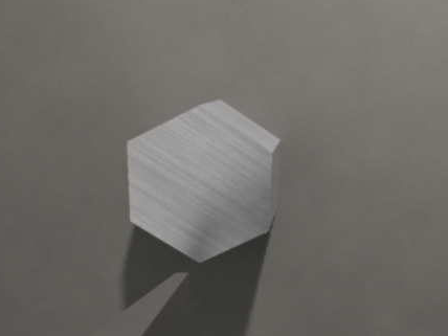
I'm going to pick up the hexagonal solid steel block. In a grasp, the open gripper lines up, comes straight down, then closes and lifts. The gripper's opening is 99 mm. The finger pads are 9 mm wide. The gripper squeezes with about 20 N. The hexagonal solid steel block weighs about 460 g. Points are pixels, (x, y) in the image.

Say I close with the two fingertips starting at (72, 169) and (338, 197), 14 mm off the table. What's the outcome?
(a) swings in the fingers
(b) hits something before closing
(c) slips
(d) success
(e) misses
d
